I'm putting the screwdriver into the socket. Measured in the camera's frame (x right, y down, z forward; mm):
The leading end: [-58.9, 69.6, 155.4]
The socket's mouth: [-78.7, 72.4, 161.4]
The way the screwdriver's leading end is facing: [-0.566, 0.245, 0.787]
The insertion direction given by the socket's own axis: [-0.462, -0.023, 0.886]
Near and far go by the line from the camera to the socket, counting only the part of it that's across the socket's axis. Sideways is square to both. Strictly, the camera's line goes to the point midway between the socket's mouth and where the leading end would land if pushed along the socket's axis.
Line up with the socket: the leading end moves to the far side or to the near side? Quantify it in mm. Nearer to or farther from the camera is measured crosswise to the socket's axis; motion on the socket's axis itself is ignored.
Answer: 0.7 mm to the far side

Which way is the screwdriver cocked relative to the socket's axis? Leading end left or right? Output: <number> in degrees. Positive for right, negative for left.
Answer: -10

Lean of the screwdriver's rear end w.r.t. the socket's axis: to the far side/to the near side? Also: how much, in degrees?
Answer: 14 deg to the near side

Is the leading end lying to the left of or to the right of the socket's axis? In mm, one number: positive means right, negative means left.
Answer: 15.2
